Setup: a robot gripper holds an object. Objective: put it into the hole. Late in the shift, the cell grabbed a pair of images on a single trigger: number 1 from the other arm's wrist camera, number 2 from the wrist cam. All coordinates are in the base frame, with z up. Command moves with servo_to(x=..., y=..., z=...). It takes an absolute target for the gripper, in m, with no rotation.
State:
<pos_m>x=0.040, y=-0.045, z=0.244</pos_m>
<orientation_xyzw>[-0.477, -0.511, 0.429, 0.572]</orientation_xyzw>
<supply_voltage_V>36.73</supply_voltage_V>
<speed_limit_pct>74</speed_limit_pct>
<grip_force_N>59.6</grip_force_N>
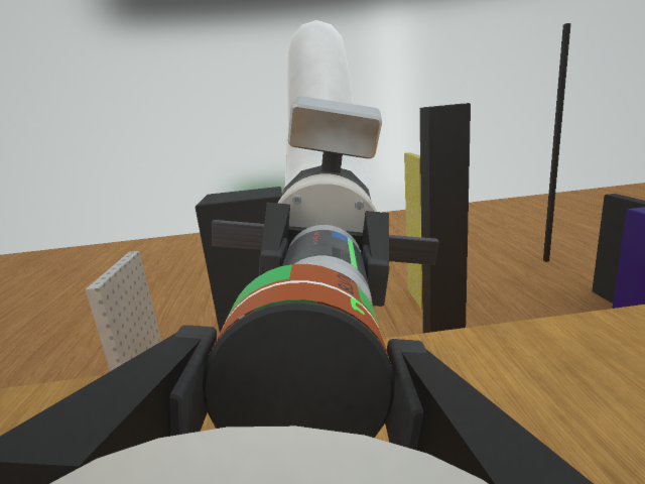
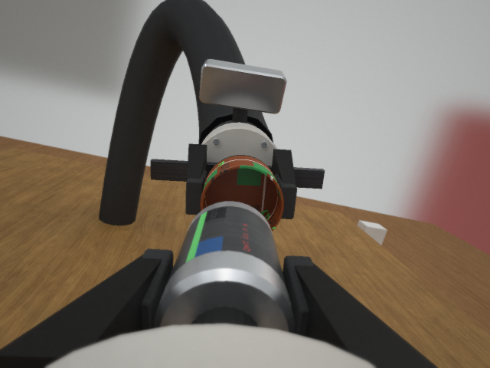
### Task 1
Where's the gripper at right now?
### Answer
x=0.040, y=-0.045, z=0.244

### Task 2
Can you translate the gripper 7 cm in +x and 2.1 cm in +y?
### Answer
servo_to(x=0.110, y=-0.024, z=0.244)
